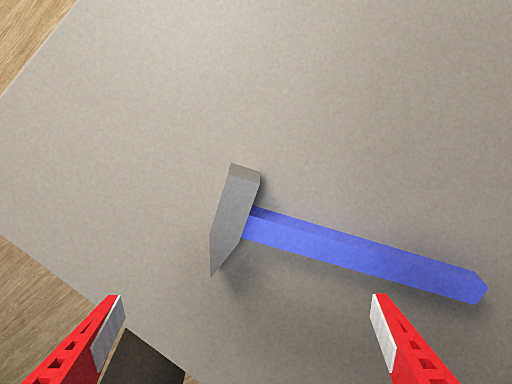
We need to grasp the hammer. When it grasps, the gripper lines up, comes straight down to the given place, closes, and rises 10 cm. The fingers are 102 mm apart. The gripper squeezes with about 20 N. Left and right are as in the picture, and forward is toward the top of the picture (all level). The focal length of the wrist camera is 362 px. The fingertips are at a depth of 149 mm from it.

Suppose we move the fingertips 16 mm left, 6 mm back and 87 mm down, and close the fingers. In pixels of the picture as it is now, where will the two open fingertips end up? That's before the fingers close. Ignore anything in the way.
[149, 216] and [308, 214]

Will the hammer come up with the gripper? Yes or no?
No

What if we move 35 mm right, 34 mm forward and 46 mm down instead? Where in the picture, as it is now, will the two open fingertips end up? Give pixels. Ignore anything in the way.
[216, 187] and [428, 184]
